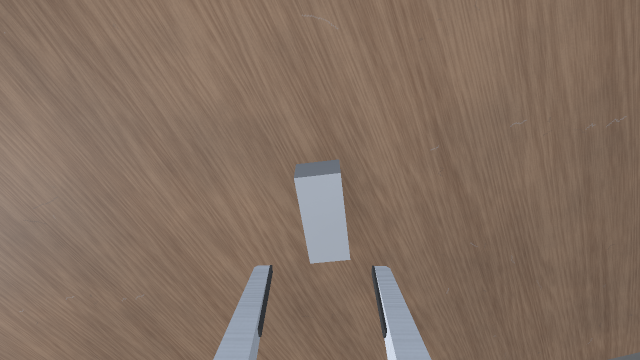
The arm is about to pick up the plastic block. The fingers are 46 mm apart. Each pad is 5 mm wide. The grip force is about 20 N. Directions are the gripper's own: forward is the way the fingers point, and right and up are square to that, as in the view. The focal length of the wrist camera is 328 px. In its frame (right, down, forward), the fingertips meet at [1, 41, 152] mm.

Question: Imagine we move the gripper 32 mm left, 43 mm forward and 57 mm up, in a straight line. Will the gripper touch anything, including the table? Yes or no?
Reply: No
